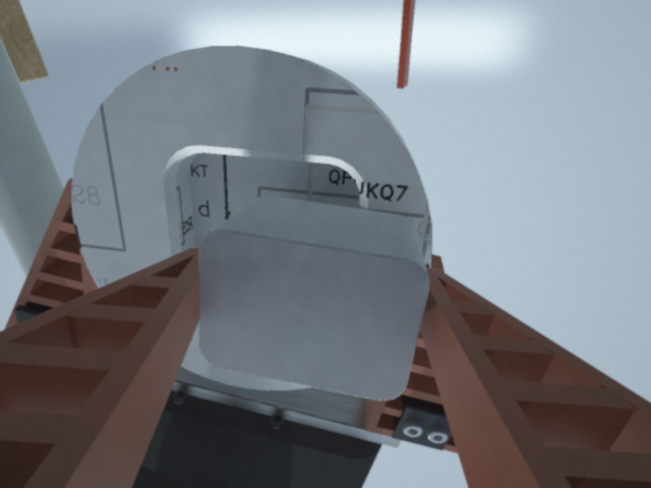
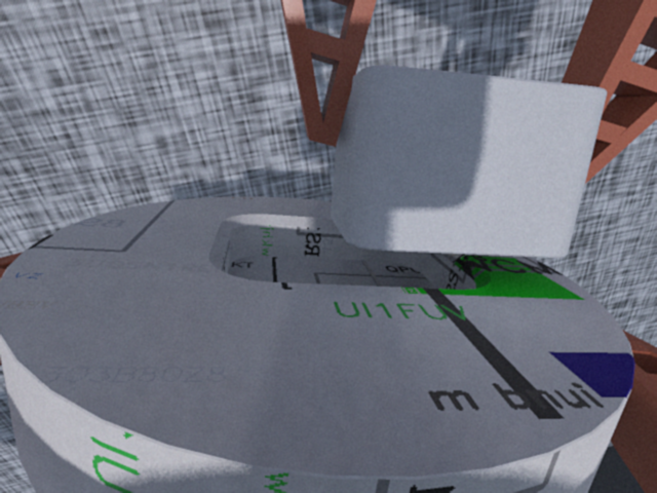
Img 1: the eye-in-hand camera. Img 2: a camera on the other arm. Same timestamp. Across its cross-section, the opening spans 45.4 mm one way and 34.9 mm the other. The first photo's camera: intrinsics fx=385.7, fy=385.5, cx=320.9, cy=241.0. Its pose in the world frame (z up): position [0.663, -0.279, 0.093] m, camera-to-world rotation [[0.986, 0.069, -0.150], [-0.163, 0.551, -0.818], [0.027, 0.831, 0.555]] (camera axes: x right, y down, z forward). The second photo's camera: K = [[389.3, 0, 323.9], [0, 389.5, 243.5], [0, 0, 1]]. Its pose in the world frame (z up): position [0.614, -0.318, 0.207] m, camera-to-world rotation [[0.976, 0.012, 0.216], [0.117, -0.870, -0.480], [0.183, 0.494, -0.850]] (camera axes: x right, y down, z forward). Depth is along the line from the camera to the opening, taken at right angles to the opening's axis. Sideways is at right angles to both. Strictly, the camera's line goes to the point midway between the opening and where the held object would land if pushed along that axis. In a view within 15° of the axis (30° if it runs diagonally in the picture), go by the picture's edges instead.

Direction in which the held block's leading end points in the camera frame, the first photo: [0.16, -0.33, 0.93]
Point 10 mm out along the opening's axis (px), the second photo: [350, 194]
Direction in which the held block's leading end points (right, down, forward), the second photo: [-0.08, 0.96, 0.25]

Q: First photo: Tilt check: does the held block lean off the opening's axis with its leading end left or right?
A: Right

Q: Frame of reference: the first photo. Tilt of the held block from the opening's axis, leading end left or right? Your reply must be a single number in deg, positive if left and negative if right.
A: -3
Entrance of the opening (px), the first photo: [263, 230]
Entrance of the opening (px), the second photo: [344, 244]
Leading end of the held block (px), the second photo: [435, 233]
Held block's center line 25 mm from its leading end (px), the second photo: [456, 95]
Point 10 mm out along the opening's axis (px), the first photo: [250, 247]
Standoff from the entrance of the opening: 5 mm
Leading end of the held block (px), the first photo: [326, 262]
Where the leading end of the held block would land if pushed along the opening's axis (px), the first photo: [328, 253]
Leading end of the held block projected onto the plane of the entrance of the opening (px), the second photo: [430, 256]

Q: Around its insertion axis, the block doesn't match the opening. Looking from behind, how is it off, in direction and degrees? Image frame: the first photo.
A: Clockwise by 2°

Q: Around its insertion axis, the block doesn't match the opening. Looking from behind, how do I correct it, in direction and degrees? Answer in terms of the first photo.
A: Counter-clockwise by 2°
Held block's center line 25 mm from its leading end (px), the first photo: [305, 316]
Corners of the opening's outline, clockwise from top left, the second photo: [233, 214], [419, 226], [497, 286], [215, 274]

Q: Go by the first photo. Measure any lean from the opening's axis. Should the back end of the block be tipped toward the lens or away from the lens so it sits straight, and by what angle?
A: Away from the lens, 3°

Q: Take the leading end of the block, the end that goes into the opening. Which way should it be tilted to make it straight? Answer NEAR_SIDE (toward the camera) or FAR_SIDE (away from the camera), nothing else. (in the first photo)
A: NEAR_SIDE
